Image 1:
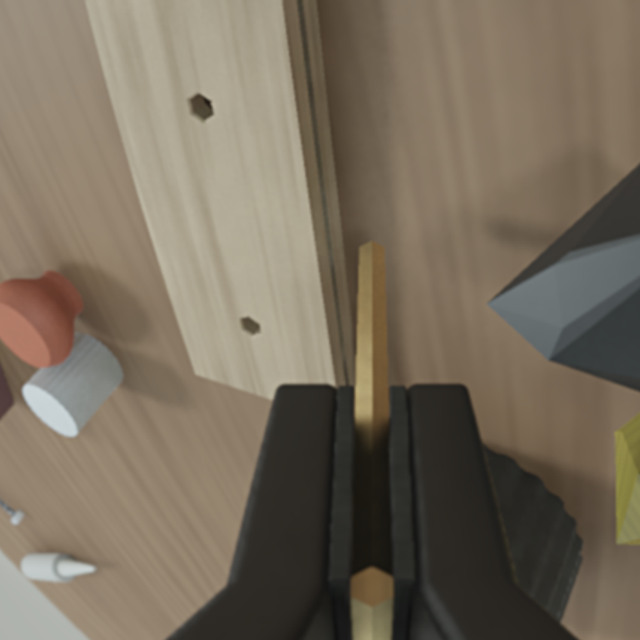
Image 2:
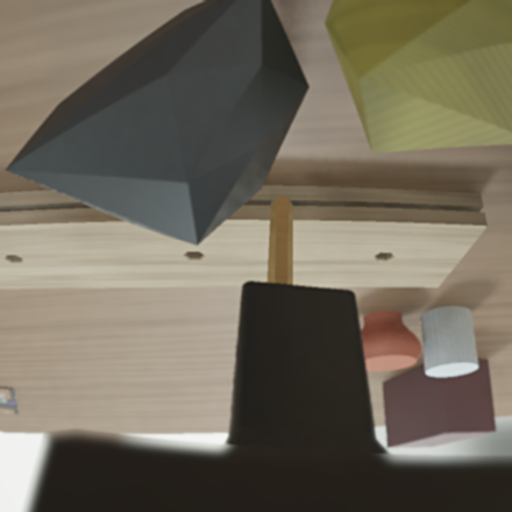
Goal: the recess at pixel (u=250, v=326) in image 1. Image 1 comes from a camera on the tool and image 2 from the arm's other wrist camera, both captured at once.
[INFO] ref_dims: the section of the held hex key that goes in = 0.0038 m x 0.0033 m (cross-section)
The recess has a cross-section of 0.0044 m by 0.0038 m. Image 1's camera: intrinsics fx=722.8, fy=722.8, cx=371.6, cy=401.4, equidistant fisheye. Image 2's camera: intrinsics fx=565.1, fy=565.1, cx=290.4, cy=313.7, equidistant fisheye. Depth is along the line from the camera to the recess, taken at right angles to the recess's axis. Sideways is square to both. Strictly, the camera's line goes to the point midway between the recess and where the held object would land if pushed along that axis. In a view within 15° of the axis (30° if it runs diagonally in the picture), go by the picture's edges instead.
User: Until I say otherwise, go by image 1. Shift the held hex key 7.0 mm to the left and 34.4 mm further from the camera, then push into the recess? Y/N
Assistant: No. Swing the held hex key's tail end 18 degrees to the left and 19 degrees further from the camera, pivoting on its tip. Twist it 3 degrees anticlockwise, as seen from its tail end. Then make that move, and slide it straight in.
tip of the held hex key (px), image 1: [372, 252]
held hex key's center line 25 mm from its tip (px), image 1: [372, 382]
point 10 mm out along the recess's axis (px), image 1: [218, 366]
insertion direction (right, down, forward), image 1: [0.43, -0.69, 0.58]
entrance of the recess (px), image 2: [384, 256]
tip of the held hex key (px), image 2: [281, 203]
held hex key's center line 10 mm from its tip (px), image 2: [281, 239]
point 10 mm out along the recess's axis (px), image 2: [388, 299]
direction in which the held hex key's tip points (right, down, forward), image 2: [0.00, -0.70, 0.71]
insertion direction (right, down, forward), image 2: [-0.03, -0.94, 0.34]
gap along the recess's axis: 2.6 mm
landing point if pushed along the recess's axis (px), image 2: [281, 190]
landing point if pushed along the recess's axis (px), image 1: [380, 241]
